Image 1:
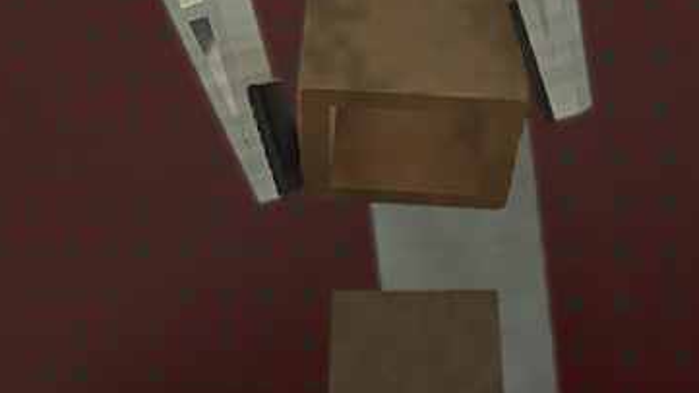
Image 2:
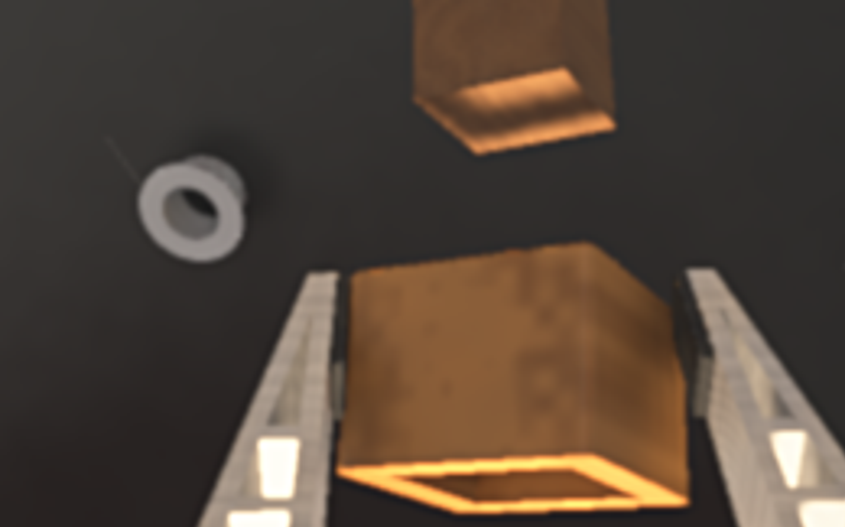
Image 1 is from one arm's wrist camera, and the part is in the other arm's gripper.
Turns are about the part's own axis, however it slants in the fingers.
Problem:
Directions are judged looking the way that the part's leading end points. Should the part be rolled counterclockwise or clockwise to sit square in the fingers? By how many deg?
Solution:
Clockwise, 29°

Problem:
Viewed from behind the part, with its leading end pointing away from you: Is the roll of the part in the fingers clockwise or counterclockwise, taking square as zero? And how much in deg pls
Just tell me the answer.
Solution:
Counterclockwise, 29°

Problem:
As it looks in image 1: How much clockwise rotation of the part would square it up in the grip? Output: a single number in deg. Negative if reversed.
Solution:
-29

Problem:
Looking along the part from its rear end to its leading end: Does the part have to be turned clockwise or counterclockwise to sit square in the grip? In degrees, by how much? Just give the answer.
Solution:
Clockwise, 29°
